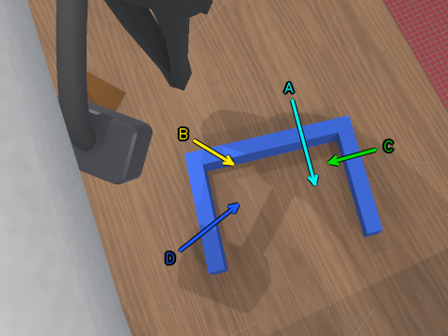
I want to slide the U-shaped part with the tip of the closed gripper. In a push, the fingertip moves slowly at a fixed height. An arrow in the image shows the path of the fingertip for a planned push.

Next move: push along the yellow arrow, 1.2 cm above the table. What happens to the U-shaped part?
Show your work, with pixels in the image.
The push goes from (194, 140) to (232, 163).
In the image, it goes mostly right.
The center of mass is at (277, 175).
The push's line passes below the center of mass.
Pushing right, below the center of mass, turns it counterclockwise.
Answer: It slides, and turns counterclockwise by about 10° (seen from above).
